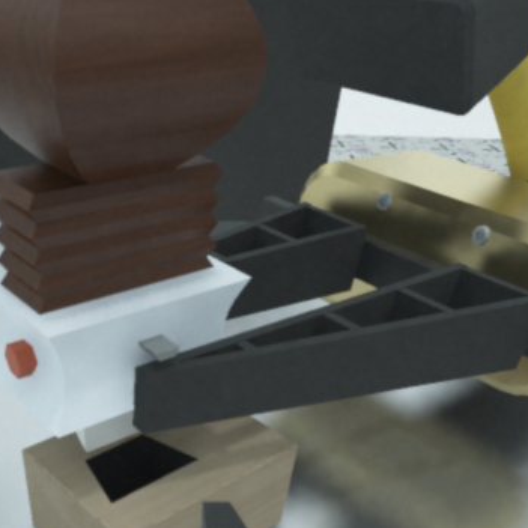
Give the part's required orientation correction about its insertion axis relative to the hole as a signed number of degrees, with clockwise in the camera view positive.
-4°

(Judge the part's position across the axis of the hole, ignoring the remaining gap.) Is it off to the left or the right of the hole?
left

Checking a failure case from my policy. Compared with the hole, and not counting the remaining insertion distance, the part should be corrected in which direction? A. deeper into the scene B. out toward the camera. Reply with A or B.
B
